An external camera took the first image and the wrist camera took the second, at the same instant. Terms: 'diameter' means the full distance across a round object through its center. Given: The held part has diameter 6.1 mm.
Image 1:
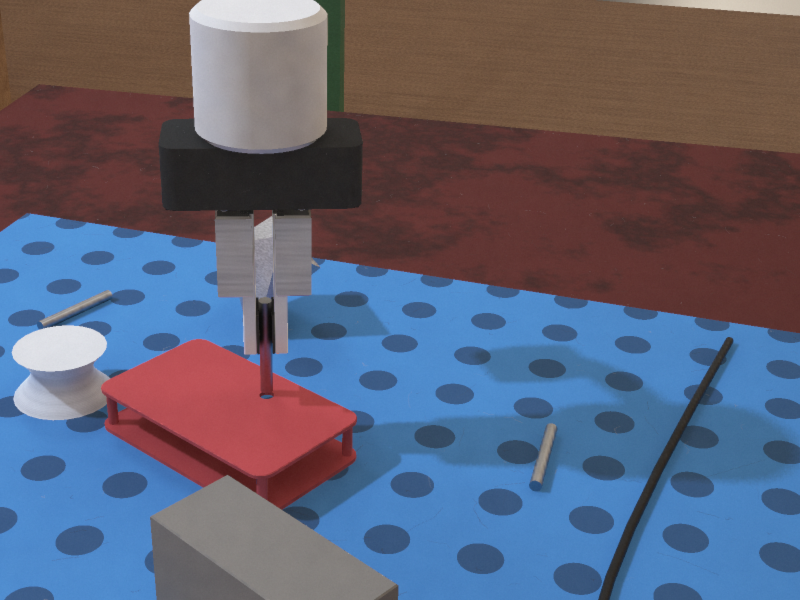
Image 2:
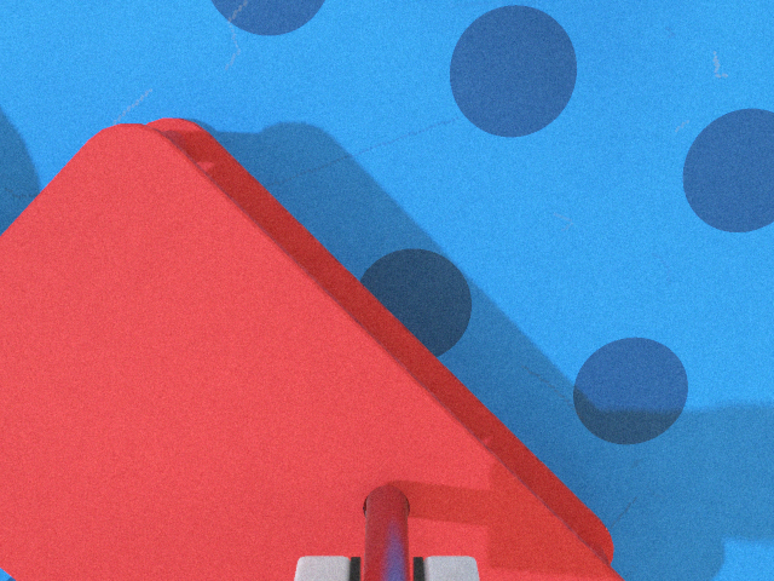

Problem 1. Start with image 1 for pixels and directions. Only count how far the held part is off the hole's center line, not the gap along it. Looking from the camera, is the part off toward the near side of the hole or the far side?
Far side
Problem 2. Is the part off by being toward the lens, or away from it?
Away from the lens, 2 mm.
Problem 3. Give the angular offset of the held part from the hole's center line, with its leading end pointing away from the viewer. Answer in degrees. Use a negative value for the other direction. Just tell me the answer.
2.5
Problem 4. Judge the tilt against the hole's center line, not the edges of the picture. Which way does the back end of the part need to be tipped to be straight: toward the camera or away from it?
The back end needs to be tipped away from the camera.
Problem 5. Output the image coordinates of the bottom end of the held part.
(266, 389)
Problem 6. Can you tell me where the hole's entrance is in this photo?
(266, 395)
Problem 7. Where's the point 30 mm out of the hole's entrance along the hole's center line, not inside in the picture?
(265, 342)
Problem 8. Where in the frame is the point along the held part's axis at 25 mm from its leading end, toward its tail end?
(265, 347)
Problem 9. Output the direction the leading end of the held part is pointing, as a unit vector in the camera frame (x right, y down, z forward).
[-0.04, 0.86, 0.51]
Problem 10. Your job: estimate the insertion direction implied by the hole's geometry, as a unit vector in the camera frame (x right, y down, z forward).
[-0.03, 0.88, 0.47]
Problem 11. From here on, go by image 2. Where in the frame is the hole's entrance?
(386, 508)
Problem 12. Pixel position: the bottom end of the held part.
(386, 503)
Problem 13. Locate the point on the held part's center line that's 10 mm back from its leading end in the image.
(386, 542)
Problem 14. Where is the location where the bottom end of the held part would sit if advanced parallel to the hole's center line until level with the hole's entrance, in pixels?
(386, 497)
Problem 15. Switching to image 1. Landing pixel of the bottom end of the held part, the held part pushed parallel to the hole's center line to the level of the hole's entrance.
(266, 392)
